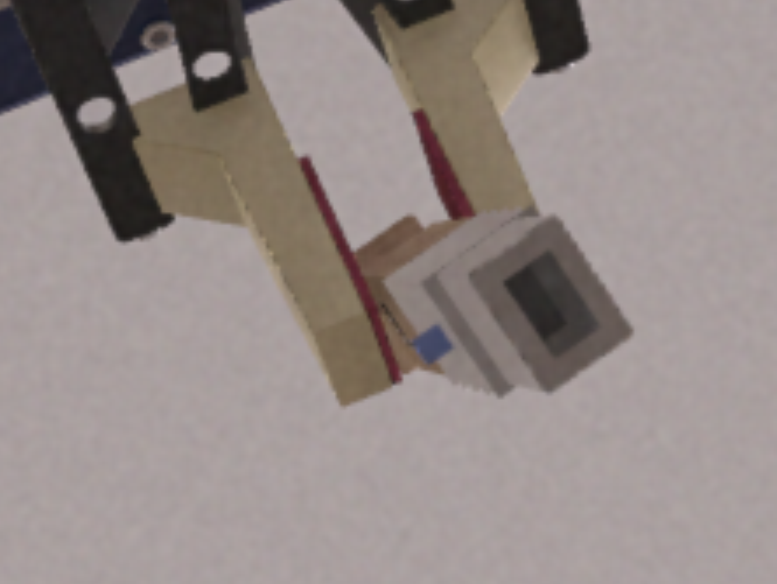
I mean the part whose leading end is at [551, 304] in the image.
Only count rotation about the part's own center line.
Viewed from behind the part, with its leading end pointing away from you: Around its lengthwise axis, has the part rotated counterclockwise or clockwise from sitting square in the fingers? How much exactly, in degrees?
clockwise, 13°
